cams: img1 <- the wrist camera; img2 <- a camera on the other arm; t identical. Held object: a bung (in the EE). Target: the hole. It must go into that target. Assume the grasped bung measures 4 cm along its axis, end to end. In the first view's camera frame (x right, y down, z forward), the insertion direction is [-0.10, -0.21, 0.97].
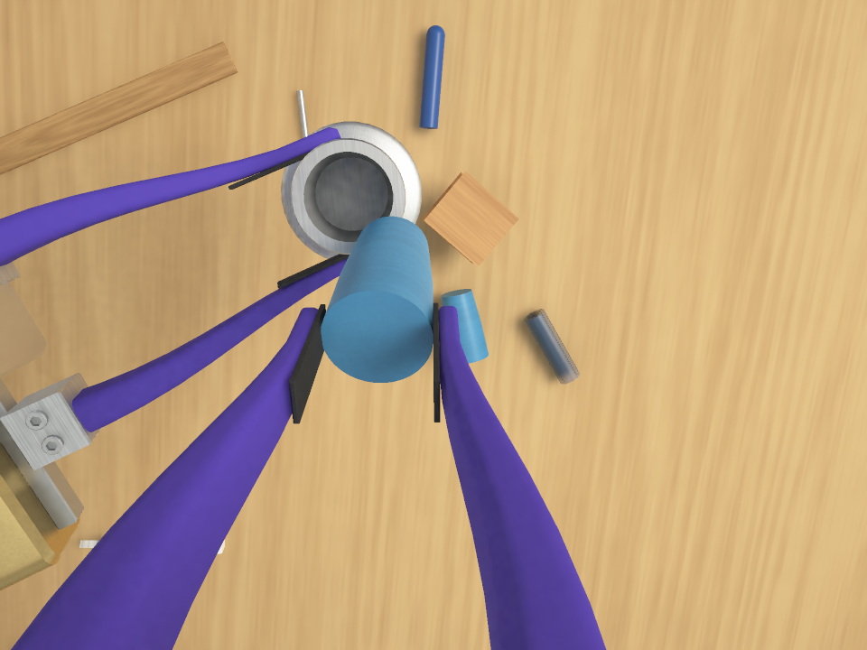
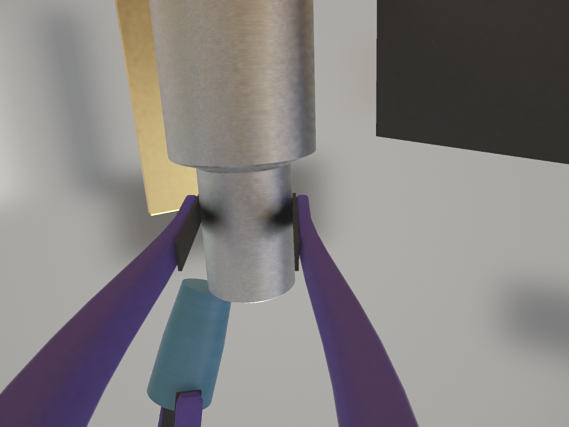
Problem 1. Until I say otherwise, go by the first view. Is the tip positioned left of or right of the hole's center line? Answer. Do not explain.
right
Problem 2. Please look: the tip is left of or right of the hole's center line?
right
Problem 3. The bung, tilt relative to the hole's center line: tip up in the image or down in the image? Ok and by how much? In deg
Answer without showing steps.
21.7 degrees up
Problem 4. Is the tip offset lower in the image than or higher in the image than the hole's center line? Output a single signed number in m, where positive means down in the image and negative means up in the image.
0.0131
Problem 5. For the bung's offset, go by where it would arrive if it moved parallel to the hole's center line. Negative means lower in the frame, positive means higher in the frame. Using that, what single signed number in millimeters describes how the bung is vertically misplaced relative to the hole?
-13.1 mm
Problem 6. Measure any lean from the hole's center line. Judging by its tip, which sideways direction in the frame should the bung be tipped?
Left
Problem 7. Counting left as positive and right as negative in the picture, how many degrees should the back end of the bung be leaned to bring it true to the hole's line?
-7.1°
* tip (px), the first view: [392, 249]
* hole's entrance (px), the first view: [348, 197]
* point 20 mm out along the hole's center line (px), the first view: [346, 199]
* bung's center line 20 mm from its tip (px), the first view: [385, 288]
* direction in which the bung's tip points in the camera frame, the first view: [0.03, -0.55, 0.83]
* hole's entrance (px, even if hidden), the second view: [251, 282]
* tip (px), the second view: [207, 286]
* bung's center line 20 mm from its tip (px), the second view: [194, 339]
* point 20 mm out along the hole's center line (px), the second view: [255, 332]
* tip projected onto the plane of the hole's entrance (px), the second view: [206, 277]
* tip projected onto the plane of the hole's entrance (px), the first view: [392, 247]
